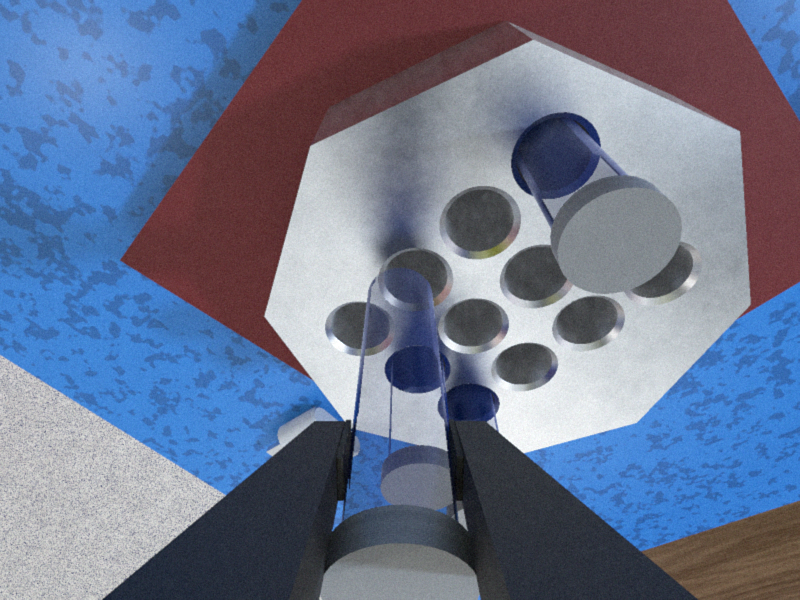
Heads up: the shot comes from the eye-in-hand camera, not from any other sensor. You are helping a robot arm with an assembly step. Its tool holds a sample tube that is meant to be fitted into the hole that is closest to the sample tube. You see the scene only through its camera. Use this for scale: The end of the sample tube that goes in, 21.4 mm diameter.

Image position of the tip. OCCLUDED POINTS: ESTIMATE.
[400, 295]

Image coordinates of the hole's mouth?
[415, 281]

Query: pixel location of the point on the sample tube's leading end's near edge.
[399, 269]

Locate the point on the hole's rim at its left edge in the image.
[383, 281]

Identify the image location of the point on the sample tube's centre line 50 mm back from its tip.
[400, 396]

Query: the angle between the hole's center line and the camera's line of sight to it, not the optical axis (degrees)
33.0°

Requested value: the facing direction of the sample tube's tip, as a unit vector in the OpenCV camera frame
[0.00, -0.50, 0.87]

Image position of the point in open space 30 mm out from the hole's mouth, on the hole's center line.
[417, 334]

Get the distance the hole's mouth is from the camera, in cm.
17.6 cm

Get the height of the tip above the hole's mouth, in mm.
13 mm

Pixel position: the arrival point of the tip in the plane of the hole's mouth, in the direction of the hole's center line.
[400, 274]

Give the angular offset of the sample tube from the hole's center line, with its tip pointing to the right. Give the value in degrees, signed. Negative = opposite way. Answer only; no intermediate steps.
-0.5

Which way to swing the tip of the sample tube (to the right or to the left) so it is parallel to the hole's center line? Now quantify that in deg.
Right, 0.5°

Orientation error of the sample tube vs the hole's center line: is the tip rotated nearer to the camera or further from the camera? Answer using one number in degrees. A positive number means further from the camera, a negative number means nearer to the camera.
5.2

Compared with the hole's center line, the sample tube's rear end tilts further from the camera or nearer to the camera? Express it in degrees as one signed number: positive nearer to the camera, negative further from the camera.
5.2

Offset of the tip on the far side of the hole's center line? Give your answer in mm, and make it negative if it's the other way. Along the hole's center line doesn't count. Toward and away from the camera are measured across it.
-3

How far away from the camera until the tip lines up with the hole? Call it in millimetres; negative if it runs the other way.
3

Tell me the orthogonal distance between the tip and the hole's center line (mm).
6 mm
